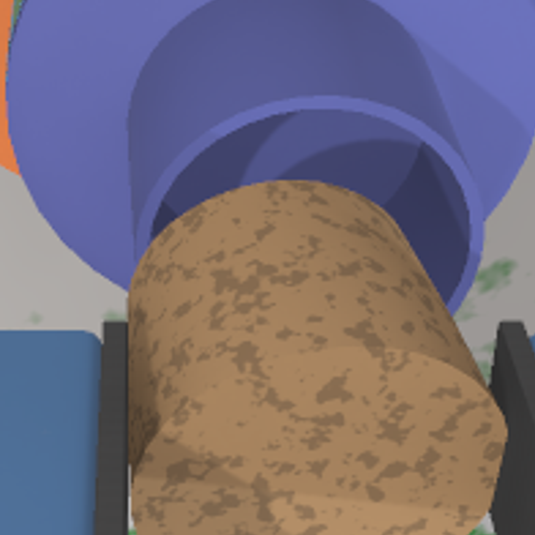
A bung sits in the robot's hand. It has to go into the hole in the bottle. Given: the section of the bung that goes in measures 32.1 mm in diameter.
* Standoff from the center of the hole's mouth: 4.3 mm
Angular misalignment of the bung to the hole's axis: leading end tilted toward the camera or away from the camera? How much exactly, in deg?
Toward, 7 deg
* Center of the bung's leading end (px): [270, 296]
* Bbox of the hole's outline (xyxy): [148, 109, 470, 379]
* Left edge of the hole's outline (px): [151, 284]
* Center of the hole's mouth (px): [309, 252]
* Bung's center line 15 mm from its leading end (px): [298, 401]
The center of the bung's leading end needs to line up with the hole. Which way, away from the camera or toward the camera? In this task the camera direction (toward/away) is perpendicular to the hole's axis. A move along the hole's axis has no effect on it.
Toward
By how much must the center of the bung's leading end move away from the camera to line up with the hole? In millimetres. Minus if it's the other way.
-1.4
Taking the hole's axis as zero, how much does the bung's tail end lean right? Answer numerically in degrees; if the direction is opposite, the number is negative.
3
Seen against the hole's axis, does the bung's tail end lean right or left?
Right
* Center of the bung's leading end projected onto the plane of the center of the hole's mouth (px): [266, 272]
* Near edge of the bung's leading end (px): [248, 185]
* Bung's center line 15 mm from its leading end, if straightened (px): [287, 389]
